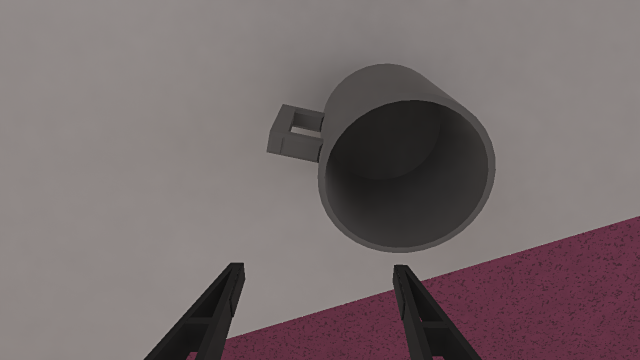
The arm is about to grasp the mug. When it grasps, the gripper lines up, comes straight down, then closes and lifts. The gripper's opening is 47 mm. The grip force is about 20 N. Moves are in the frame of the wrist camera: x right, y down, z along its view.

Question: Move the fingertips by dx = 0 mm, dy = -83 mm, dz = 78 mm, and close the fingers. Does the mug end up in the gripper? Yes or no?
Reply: No
